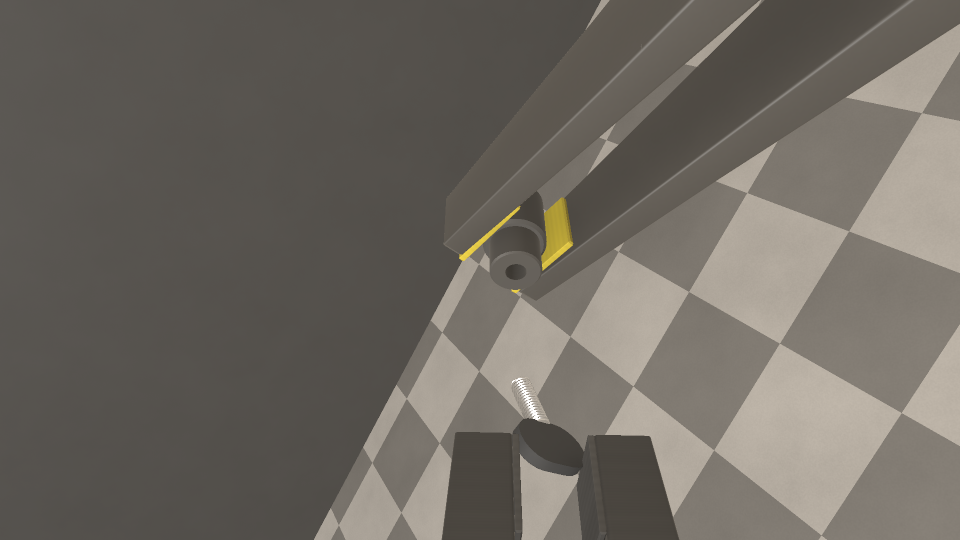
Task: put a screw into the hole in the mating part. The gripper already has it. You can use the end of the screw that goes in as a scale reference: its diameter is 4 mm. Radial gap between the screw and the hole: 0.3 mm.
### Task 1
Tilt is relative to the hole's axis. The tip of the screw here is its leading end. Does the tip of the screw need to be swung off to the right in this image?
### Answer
Yes.
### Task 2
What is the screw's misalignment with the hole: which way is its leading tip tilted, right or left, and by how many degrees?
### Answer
Left, 16 degrees
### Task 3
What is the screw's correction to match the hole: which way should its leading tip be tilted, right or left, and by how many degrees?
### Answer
Right, 16 degrees
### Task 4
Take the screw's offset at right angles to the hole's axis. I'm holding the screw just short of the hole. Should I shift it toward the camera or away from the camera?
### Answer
I should shift it toward the camera.
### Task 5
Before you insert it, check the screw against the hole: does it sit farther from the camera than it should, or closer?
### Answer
Farther
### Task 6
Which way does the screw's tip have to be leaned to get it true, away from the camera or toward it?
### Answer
Toward
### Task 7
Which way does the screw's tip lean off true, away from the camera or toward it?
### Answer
Away
